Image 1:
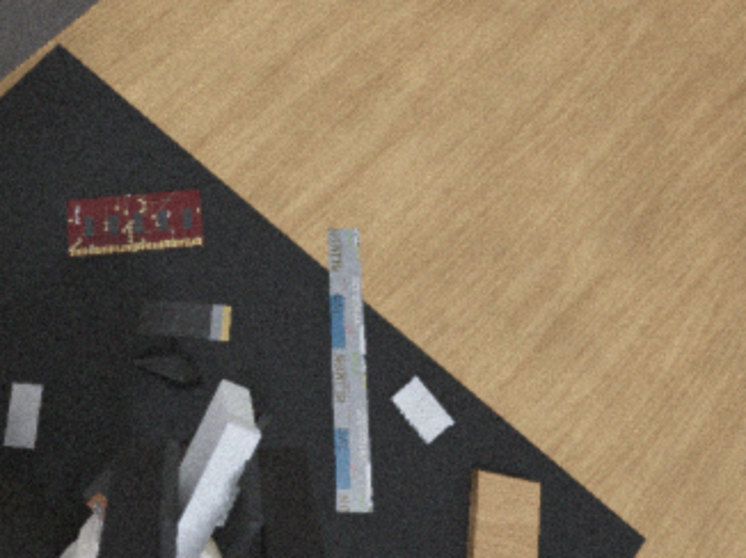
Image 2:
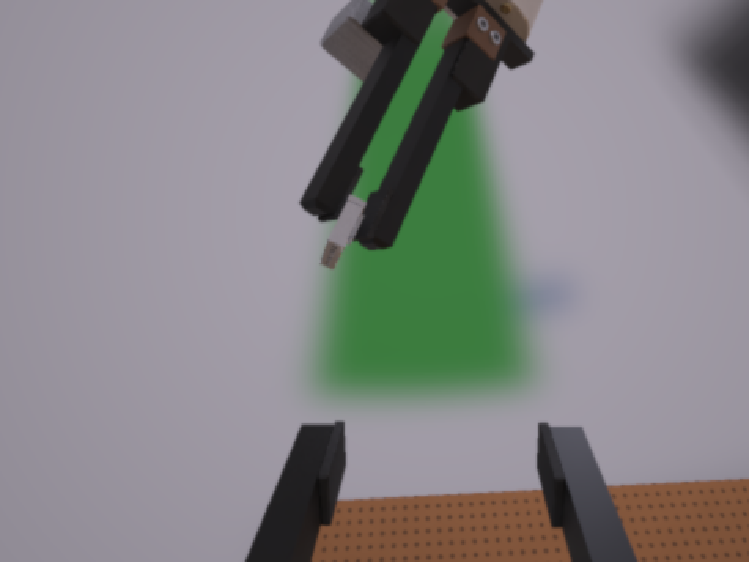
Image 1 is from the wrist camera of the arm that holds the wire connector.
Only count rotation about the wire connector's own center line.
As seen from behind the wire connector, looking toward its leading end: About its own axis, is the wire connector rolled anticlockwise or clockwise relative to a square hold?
clockwise
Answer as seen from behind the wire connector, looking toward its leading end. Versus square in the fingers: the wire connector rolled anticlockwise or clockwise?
clockwise
